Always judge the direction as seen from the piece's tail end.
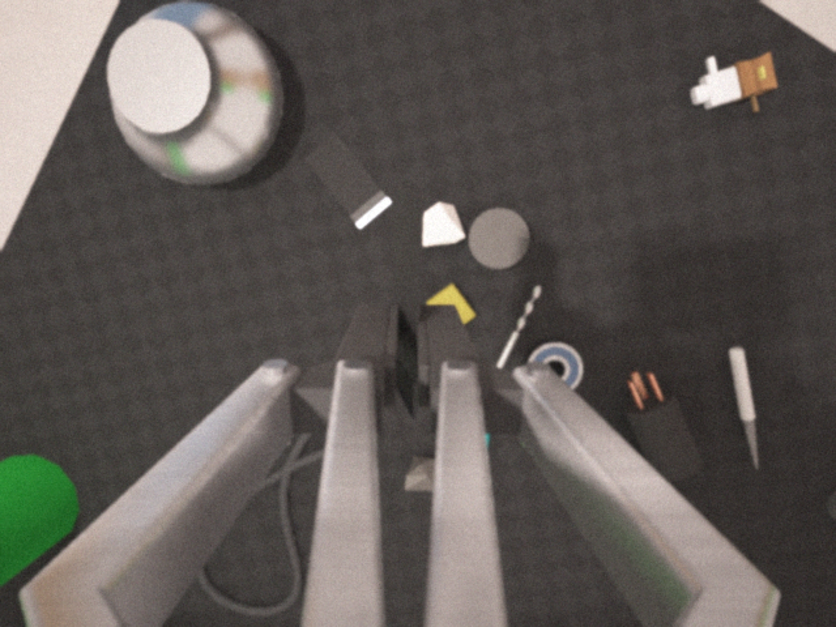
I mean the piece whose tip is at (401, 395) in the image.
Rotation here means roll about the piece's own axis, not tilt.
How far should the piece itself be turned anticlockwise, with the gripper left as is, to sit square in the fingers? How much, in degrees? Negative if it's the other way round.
-15
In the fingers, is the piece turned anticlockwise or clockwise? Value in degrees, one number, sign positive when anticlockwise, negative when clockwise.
15
